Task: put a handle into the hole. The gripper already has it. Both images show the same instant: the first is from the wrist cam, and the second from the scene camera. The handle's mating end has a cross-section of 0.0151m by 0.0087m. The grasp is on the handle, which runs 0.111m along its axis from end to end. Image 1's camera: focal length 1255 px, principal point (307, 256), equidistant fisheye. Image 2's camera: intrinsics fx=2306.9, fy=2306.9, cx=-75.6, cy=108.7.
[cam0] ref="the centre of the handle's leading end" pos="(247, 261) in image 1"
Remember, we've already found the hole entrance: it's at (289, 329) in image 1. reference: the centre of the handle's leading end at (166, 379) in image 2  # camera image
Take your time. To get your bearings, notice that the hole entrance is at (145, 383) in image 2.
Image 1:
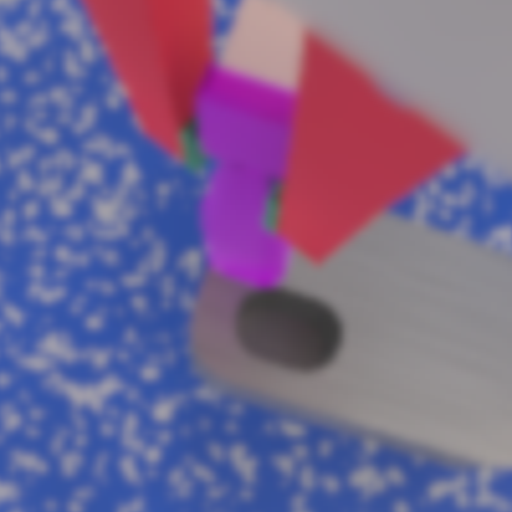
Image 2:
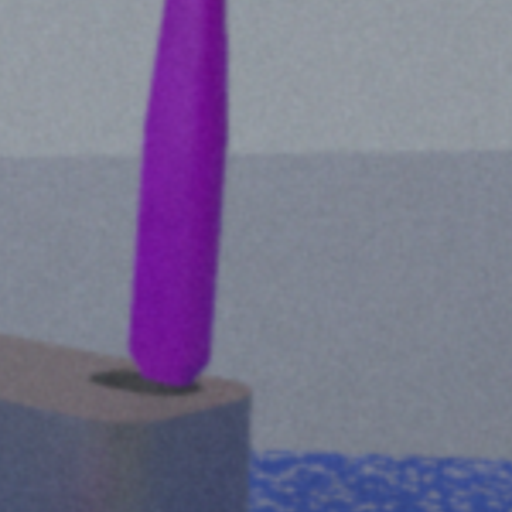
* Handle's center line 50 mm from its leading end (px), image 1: (249, 209)
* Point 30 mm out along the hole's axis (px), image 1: (304, 310)
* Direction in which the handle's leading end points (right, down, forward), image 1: [-0.05, 0.16, 0.99]
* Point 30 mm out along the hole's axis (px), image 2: (150, 210)
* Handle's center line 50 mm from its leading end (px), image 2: (189, 79)
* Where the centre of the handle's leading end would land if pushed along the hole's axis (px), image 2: (166, 402)
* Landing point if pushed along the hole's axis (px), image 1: (246, 264)
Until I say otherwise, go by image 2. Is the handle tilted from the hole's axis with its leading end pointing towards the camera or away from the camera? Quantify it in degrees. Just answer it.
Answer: Away, 1°
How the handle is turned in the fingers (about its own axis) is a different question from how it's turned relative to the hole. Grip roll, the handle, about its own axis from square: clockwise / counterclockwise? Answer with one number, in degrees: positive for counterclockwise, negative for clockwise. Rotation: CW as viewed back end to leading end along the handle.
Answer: 19
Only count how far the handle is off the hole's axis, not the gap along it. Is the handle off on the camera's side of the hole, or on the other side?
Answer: the camera's side
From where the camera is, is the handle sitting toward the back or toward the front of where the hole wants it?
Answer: front
